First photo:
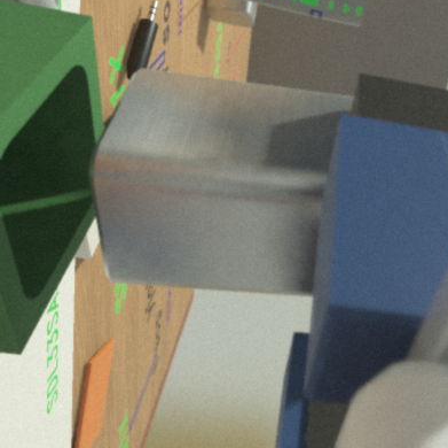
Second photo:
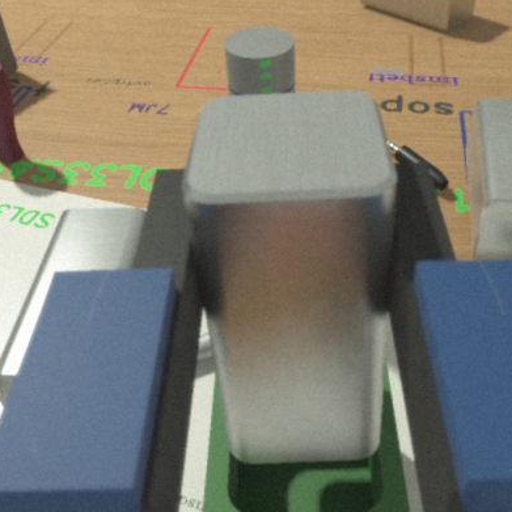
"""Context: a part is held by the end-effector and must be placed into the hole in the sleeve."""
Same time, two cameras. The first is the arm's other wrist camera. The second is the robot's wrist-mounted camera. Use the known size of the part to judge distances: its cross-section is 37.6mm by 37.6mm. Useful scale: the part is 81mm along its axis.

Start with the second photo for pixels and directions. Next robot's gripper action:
Tilt the part's tail end 3° closer to the camera, pivoting on its leading end. Shift the part 5.2 mm closer to the camera. Then guide it straight in.
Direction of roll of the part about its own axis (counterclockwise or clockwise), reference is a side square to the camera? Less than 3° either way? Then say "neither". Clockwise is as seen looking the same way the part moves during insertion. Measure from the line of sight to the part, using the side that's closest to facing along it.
neither
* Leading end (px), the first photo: (123, 173)
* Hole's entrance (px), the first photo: (57, 179)
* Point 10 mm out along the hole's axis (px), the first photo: (107, 187)
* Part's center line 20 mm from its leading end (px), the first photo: (215, 182)
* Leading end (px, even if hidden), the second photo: (302, 398)
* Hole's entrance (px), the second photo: (303, 439)
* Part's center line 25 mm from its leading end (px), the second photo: (299, 335)
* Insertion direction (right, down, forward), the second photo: [0.02, 0.77, 0.64]
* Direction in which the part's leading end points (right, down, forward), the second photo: [0.05, 0.80, 0.59]
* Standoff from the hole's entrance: 11.6 mm
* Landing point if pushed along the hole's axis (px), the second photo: (303, 422)
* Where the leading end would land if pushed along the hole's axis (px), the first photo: (68, 164)
